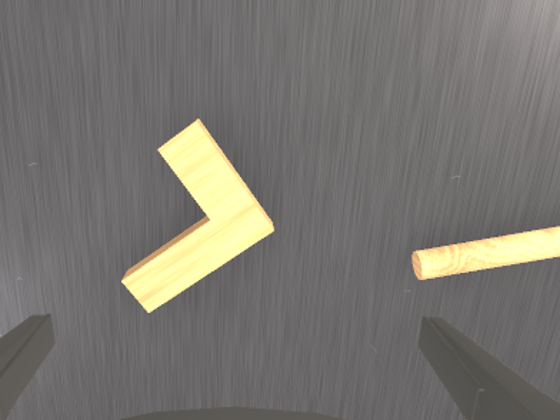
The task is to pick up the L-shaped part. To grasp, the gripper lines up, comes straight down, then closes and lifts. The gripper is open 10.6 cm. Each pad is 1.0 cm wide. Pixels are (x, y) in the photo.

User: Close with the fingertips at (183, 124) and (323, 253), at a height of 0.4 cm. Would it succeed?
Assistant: No
